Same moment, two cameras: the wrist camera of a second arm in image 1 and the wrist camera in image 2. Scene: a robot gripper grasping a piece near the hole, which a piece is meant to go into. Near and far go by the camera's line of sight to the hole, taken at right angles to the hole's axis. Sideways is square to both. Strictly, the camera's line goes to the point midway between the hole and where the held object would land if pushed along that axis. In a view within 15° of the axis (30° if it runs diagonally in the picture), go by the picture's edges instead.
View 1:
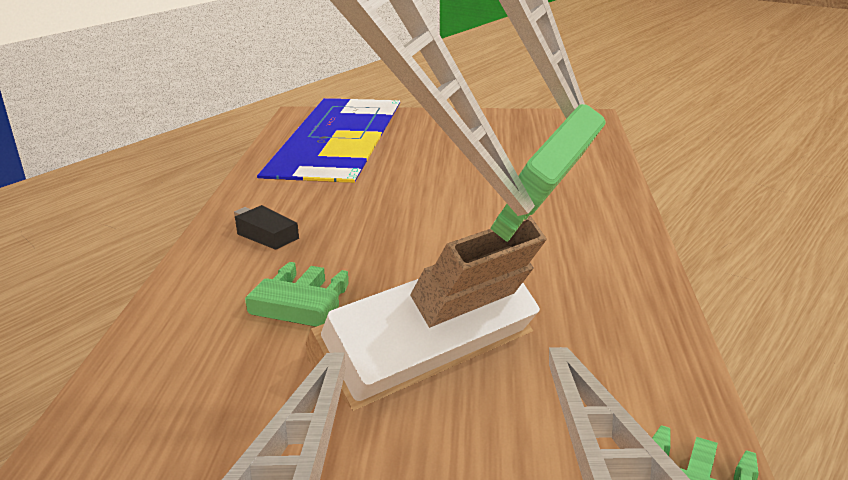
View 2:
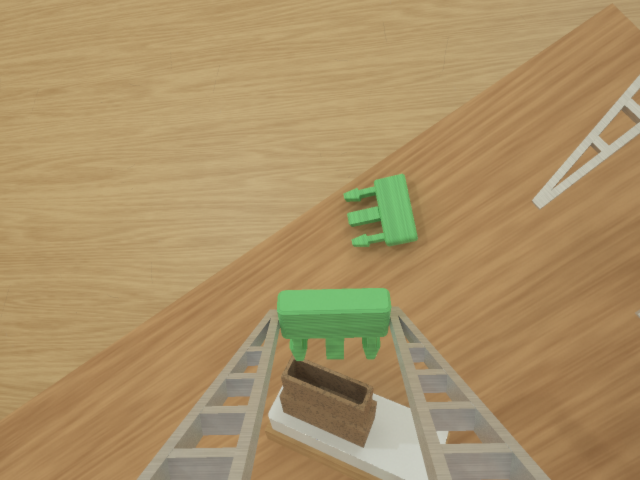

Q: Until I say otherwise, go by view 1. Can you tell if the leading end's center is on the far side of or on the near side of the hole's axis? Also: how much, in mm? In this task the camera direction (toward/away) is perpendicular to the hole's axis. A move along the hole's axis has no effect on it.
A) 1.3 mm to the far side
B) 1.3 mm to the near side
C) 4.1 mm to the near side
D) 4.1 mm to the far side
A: C

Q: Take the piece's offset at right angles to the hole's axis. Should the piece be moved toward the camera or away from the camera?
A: away from the camera

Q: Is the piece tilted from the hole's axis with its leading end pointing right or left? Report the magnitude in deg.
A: left, 1°

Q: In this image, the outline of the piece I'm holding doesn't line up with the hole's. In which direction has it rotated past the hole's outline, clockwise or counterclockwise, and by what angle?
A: Counterclockwise, 24°.

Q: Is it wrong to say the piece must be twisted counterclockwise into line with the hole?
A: Yes

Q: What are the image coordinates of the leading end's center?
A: (521, 208)

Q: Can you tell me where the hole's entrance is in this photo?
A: (498, 240)

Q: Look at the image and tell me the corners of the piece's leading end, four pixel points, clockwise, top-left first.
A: (534, 177), (551, 189), (507, 242), (489, 228)

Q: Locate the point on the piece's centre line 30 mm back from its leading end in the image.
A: (560, 153)

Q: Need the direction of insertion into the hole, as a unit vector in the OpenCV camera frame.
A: [-0.28, 0.55, 0.79]

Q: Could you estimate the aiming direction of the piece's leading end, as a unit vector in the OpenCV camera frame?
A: [-0.30, 0.53, 0.79]

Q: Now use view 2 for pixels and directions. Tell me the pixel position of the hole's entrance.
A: (326, 381)

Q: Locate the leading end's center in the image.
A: (335, 351)

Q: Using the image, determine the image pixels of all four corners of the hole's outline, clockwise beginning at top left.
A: (294, 358), (368, 388), (361, 405), (285, 374)

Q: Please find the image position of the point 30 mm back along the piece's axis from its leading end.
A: (333, 310)

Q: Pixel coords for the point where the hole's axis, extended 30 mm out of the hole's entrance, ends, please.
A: (324, 348)

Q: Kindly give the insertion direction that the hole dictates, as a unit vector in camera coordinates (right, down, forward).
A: [0.04, 0.65, 0.76]

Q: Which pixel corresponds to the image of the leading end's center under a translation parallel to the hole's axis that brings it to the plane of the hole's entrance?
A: (335, 379)

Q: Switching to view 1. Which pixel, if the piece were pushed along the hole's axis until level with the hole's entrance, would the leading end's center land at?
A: (494, 248)

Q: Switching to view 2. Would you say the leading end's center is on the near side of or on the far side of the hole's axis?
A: far side

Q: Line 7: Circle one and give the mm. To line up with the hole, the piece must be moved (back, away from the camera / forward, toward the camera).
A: Forward, toward the camera, 0.8 mm
